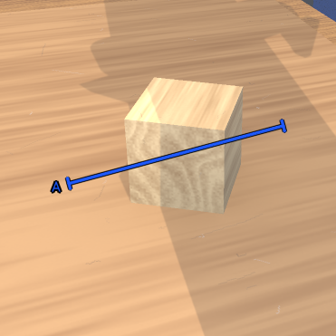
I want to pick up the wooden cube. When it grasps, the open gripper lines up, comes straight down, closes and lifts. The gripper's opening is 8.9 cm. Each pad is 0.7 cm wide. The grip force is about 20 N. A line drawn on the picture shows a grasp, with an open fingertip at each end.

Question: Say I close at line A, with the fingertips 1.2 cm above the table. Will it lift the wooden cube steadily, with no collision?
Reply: Yes
